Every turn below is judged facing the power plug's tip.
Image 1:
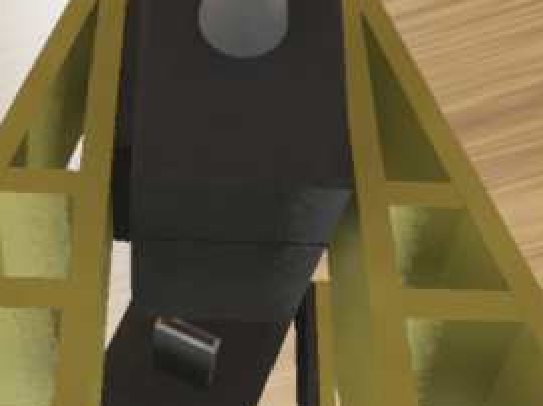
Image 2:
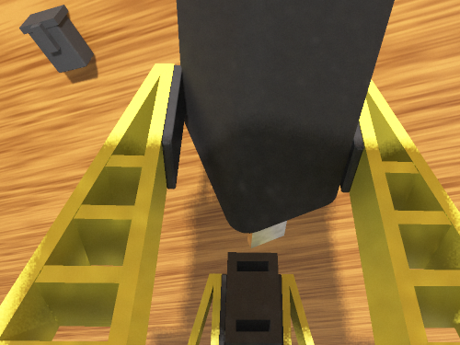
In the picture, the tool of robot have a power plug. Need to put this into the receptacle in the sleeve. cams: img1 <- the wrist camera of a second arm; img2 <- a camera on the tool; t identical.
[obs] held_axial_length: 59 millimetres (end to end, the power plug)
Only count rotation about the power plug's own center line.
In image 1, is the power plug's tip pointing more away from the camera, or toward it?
toward

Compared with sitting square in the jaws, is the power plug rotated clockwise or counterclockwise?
clockwise
